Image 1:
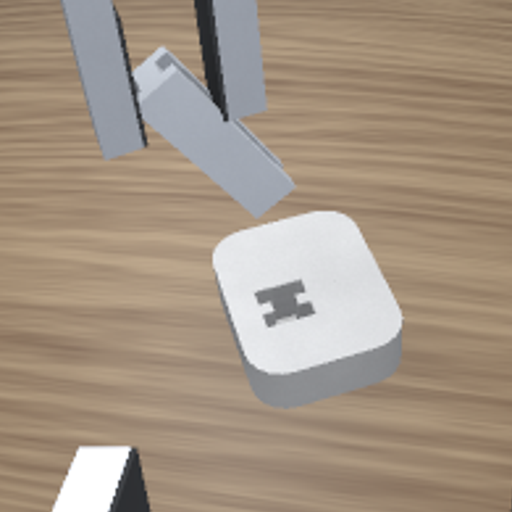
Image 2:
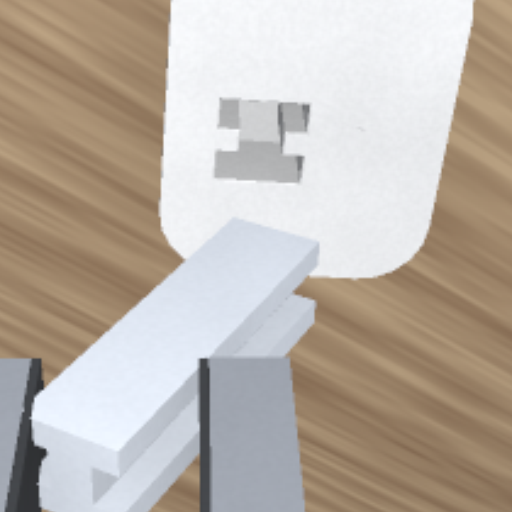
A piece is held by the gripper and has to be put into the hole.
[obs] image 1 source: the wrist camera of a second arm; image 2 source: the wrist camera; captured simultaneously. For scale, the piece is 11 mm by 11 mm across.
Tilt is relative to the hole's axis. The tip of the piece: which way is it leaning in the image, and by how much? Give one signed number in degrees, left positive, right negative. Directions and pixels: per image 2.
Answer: -29.5°
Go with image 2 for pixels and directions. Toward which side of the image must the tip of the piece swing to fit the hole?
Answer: Left
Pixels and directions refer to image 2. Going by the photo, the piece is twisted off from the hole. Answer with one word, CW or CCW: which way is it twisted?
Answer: CCW
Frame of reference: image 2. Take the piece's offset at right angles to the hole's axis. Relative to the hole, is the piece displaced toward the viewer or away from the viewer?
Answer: Toward the viewer
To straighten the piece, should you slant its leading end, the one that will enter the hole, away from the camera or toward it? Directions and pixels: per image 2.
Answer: toward
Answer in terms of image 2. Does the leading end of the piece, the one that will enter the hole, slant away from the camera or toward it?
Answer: away
